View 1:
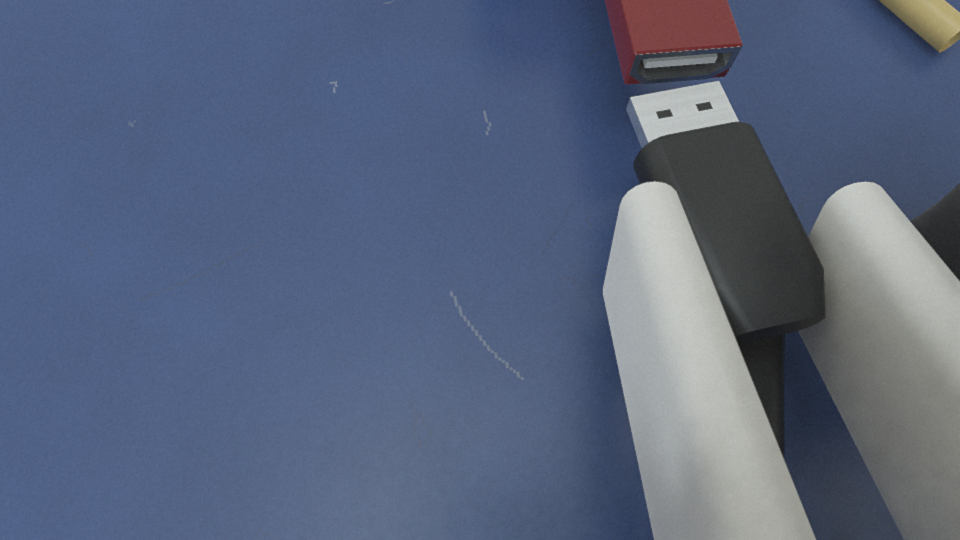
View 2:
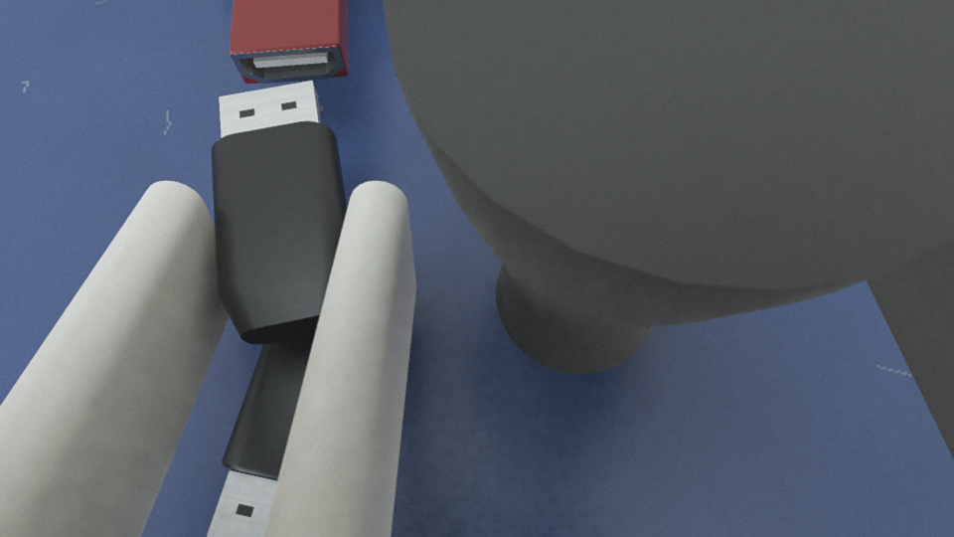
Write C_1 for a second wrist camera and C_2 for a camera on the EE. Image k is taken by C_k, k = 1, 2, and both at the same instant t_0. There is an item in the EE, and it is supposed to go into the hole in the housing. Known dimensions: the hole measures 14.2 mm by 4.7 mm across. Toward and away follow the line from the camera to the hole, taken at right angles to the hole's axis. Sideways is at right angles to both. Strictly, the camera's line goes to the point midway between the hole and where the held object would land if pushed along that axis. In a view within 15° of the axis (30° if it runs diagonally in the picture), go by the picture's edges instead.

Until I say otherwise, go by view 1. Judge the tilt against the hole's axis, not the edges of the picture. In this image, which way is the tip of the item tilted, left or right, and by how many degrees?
Left, 7 degrees

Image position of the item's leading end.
(670, 97)

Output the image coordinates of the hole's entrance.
(682, 66)

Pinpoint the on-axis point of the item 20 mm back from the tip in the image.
(719, 208)

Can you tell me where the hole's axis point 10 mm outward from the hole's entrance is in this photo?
(697, 118)

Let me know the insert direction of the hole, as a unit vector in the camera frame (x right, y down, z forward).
[-0.09, -0.92, 0.39]

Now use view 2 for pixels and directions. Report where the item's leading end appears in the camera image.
(270, 97)

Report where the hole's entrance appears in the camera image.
(290, 66)

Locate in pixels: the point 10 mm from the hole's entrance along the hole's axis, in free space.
(288, 118)

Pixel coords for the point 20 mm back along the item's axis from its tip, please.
(282, 207)

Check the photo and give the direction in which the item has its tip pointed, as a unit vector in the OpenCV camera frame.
[-0.22, -0.89, 0.40]

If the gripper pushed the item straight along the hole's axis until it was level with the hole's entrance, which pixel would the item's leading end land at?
(272, 69)

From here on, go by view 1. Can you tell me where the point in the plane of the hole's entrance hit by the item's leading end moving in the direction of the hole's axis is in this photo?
(662, 69)

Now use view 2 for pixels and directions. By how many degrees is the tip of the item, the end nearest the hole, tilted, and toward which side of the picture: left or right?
6° to the left
